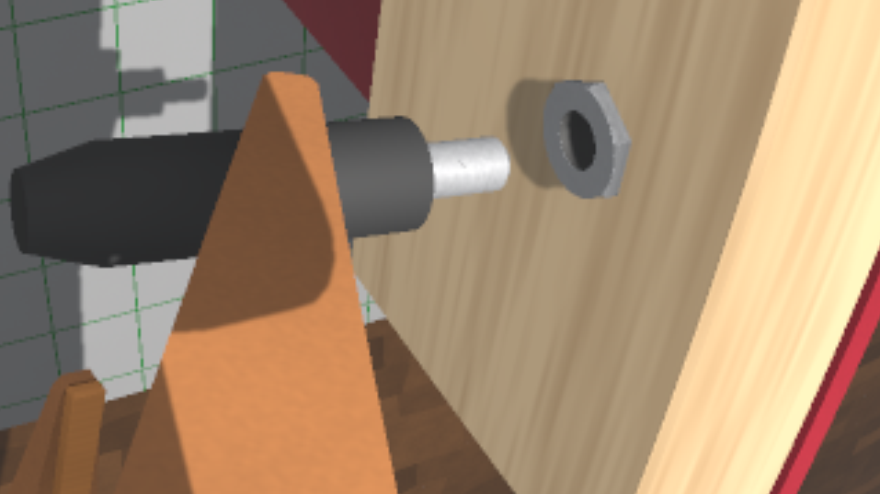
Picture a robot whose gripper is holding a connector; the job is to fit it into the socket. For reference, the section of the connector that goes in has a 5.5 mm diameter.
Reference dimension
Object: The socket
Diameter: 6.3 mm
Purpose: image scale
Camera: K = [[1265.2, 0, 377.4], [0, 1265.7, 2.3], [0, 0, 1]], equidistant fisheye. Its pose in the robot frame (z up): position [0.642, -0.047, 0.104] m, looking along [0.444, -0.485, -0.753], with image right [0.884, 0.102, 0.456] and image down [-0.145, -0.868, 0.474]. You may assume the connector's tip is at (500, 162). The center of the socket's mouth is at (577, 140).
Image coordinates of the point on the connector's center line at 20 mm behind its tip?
(320, 182)

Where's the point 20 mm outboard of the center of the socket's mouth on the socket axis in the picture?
(406, 182)

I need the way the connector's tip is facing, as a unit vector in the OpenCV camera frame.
[0.88, -0.03, 0.47]

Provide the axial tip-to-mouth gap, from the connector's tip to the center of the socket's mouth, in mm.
8 mm

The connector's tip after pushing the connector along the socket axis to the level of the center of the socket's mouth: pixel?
(565, 146)

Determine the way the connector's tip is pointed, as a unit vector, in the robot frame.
[0.99, -0.11, 0.03]

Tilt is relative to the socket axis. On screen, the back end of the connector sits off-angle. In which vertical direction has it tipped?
Up

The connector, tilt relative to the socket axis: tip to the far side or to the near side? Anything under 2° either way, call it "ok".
Far side

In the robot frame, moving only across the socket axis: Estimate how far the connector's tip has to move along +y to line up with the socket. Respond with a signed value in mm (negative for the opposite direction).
2

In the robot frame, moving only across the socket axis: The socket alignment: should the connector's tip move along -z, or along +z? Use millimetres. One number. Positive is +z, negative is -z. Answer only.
2

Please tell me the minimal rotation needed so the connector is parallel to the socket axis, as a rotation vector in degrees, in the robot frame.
[0, 2, 6]

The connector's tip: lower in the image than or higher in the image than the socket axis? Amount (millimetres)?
0 mm

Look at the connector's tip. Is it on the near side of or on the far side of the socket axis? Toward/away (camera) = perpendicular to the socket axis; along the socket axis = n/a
Far side
